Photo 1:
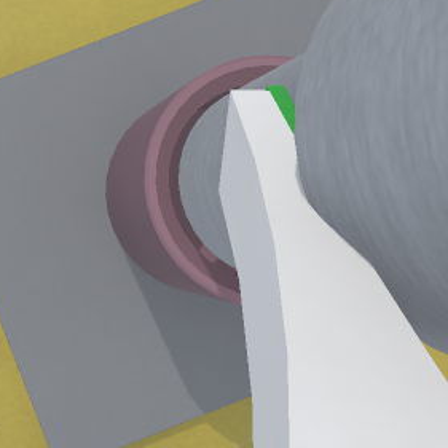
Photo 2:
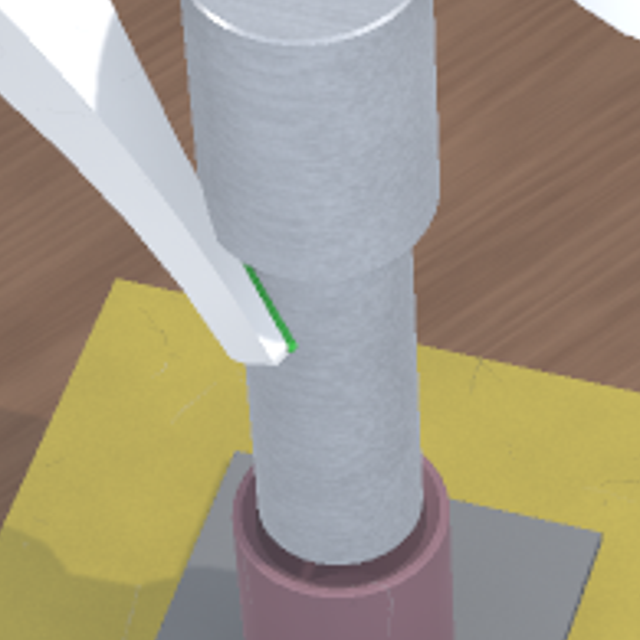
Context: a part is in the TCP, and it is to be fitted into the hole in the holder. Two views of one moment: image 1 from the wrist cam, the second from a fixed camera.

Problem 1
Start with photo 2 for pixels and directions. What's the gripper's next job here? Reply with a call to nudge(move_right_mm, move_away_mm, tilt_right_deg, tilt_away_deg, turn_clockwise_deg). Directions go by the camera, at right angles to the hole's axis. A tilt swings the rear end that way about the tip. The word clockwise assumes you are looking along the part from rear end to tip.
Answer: nudge(0.0, -0.1, 0, 0, 0)
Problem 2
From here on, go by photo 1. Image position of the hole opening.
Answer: (272, 180)
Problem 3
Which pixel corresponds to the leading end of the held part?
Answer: (276, 180)
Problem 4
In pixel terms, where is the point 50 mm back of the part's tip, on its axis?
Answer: (440, 150)
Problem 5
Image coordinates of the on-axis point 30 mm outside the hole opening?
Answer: (351, 166)
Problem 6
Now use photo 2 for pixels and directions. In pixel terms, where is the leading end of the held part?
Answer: (340, 499)
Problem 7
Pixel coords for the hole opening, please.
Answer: (340, 509)
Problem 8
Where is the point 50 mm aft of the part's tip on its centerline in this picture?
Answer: (325, 269)
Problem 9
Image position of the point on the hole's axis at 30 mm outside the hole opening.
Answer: (331, 375)
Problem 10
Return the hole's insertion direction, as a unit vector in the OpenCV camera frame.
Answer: [0.01, 0.60, 0.80]
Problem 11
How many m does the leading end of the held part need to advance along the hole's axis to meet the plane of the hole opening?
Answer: 0.0022 m
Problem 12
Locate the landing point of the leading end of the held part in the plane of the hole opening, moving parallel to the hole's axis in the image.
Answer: (340, 509)
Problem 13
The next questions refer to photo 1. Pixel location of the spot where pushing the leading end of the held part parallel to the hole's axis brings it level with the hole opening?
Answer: (272, 181)
